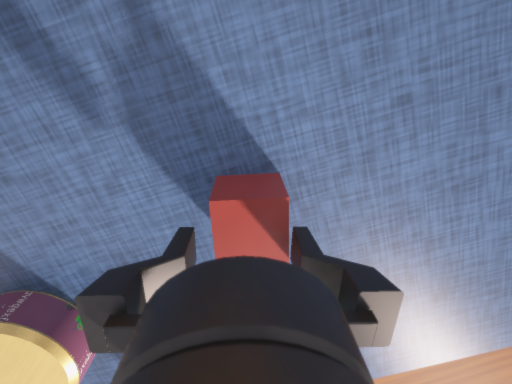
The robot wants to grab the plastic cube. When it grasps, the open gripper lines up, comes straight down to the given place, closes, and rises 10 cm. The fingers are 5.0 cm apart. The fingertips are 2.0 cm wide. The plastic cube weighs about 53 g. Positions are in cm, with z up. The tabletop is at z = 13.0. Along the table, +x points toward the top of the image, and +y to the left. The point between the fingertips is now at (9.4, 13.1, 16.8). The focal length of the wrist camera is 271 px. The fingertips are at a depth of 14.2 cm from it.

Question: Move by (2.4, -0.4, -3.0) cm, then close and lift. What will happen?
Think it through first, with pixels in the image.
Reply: Open fingertips: (206, 180) and (291, 181)
Their height above the table: 0.8 cm
Way in: clear.
The fingers overlap it by 3.1 cm from their tips.
Width at the pads: 3.9 cm
Once gripped, the pads press on it head-on.
Weight: about 53 g
Center of mass: (250, 216), 1.7 cm horizontally from the middle of where it's gripped
The pads can hold that.
Answer: It's held firmly, and lifts cleanly.
